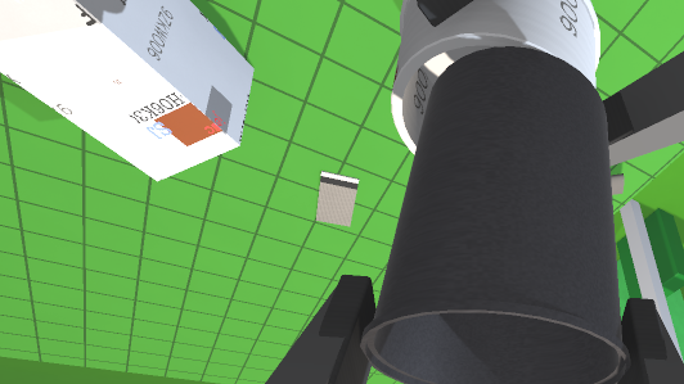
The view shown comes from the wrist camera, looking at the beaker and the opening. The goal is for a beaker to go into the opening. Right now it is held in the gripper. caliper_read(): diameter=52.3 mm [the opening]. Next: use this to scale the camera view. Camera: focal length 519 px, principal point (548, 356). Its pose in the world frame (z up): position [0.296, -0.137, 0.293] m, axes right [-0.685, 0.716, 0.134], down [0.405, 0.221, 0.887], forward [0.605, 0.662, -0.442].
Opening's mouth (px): (494, 128)
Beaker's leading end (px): (517, 127)
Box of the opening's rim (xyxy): [402, 46, 585, 187]
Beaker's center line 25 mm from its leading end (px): (511, 200)
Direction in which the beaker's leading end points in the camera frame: [0.04, -0.93, 0.36]
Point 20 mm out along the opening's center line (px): (490, 184)
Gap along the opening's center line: 1.9 mm
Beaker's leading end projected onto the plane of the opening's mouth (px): (518, 121)
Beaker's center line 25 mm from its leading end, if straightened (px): (513, 200)

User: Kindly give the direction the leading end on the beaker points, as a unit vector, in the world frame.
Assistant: [-0.19, 0.06, -0.98]

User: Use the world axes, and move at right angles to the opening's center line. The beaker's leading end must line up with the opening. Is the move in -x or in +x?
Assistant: +x

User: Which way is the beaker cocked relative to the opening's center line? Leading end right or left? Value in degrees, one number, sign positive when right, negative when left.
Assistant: +1

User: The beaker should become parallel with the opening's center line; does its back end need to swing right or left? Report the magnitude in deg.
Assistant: 1° right

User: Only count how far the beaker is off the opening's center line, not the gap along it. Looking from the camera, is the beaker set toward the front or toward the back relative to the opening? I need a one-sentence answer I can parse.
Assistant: It is set toward the front.

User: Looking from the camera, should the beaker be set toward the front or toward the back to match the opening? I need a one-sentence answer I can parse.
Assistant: It should be set toward the back.

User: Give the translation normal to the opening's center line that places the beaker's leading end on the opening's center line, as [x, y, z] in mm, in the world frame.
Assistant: [6.4, -3.2, -1.4]
